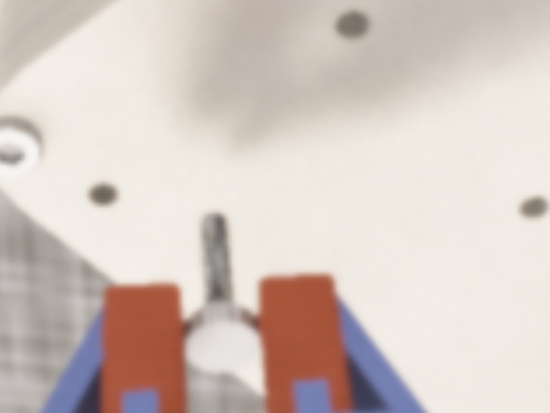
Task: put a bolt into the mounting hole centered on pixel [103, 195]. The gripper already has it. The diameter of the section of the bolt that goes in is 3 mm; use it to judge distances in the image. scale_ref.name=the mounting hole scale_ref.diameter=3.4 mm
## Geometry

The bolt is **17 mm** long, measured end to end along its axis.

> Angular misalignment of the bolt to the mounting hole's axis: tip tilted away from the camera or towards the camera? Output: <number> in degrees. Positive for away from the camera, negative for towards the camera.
-1
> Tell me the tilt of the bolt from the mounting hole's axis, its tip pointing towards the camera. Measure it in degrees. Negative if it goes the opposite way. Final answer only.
1
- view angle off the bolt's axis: 44 deg
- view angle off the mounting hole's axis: 42 deg
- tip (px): (213, 221)
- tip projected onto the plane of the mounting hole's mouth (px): (209, 168)
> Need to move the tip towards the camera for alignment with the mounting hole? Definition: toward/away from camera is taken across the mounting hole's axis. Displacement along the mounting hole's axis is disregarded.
no
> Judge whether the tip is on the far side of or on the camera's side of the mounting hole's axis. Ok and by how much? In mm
2.9 mm to the camera's side
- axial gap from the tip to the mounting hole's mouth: 7.9 mm
